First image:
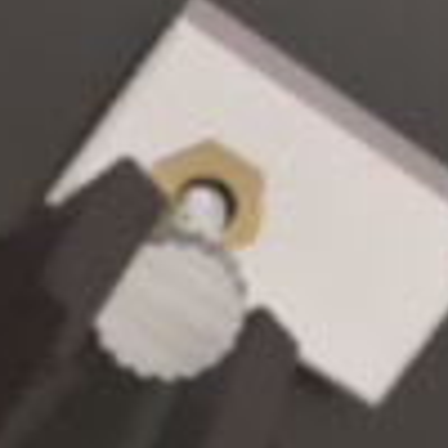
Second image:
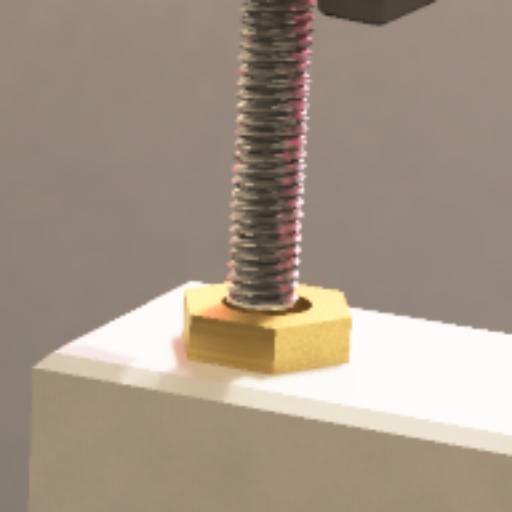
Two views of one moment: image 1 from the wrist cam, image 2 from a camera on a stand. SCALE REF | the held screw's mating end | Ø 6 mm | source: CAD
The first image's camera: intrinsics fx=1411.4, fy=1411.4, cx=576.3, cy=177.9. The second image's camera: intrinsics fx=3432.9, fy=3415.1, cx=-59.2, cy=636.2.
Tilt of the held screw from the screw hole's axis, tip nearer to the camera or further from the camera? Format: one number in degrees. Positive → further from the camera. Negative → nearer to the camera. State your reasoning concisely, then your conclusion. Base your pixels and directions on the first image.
If it were straight, the held screw would be seen about 17° from end-on
It's seen about 17° from end-on
Its back end leans 17 - 17 = 0°
=> 0
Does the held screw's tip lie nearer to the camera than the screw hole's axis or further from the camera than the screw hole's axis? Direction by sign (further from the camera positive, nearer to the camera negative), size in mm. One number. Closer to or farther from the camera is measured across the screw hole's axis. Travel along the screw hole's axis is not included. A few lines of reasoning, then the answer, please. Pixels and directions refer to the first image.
The first image: tip at (200, 209), screw hole at (205, 205)
The second image: tip at (261, 302), screw hole at (267, 302)
Let g be the gap along the axis, d the offset away from the first image's camera, and s the offset to the right in the first image
s ≈ -0.4 mm
In the first image it looks 0.6 mm out along the axis: 0.29 g + 0.96 d = 0.6
In the second image it looks 0.0 mm out along the axis: 0.96 g - 0.27 d - 0.03 s = 0.0
Solving: g = 0.2 mm, d = 0.6 mm
=> 0.6
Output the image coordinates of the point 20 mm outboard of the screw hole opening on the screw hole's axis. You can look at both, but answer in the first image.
(190, 256)
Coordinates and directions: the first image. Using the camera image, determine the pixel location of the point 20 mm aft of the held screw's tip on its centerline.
(184, 260)
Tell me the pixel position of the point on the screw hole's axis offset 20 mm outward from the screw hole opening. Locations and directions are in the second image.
(280, 66)
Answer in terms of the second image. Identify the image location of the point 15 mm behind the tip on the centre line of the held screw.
(271, 125)
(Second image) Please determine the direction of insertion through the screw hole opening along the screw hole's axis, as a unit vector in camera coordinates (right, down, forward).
[-0.02, 0.93, 0.37]
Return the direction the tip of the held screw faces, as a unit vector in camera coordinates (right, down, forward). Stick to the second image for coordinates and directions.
[-0.02, 0.93, 0.37]
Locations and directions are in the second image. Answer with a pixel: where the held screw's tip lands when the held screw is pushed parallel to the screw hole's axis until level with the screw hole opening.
(261, 304)
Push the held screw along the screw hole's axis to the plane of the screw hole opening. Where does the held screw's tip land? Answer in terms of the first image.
(200, 209)
